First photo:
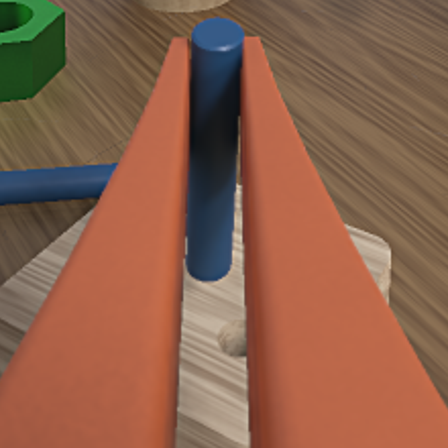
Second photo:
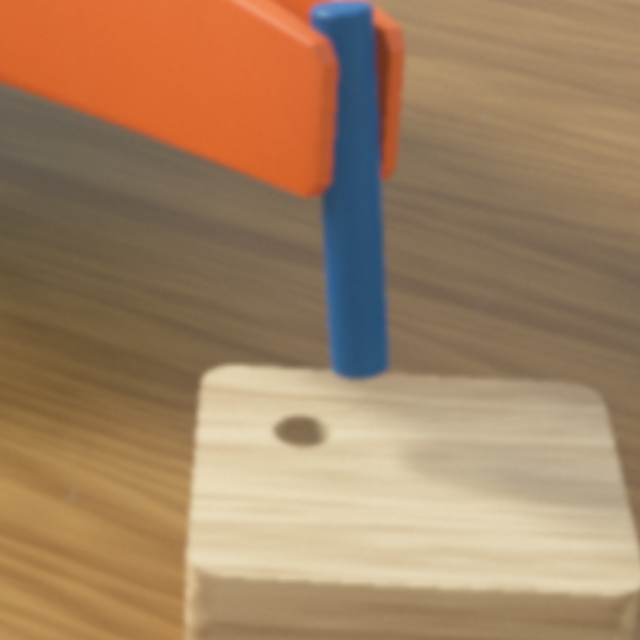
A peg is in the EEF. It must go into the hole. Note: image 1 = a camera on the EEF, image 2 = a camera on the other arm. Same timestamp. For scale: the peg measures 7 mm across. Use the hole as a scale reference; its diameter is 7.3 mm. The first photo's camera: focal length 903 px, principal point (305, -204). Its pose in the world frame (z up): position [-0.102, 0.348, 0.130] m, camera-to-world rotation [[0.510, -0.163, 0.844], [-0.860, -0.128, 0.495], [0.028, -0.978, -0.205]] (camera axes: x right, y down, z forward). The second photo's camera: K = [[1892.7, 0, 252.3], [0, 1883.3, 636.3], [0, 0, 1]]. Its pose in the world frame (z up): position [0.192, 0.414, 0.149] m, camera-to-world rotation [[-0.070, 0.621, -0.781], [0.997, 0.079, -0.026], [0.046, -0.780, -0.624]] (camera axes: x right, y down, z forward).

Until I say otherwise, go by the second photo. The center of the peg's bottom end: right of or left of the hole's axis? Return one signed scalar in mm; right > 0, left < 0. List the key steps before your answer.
Lower end at (360, 370), hole at (302, 431)
Gap along the axis ≈ 9.5 mm
Pushed straight in, it lands at (354, 437)
Its miss has a component of 52.5 px right
Scale that way ≈ 8.15 px/mm
Offset = 52.5 / 8.15 = 6.4 mm
Answer: 6.4

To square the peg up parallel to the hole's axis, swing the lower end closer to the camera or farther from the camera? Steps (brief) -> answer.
If it were straight, the peg would be seen about 60° from end-on
It's seen about 68° from end-on
Its tail end leans 68 - 60 = 8° farther from the camera, so its lower end points closer to the camera
Answer: farther

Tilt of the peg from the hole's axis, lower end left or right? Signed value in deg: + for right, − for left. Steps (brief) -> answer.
Lower end at (360, 370)
30 mm back along its center line: (347, 120)
If it were straight, that would be at (382, 133)
The difference has a component of 35.9 px left
At about 9.05 px/mm, that's 35.9 / 9.05 = 4.0 mm
Its tail end leans asin(4.0 / 30) = 8° that way, so its lower end points right
Answer: 8
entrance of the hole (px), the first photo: (241, 337)
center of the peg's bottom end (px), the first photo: (208, 263)
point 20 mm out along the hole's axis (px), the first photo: (243, 219)
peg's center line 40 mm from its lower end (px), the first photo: (217, 47)
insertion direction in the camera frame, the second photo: [-0.05, 0.78, 0.62]
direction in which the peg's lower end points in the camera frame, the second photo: [0.08, 0.86, 0.50]
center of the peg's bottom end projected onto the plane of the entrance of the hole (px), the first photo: (208, 318)
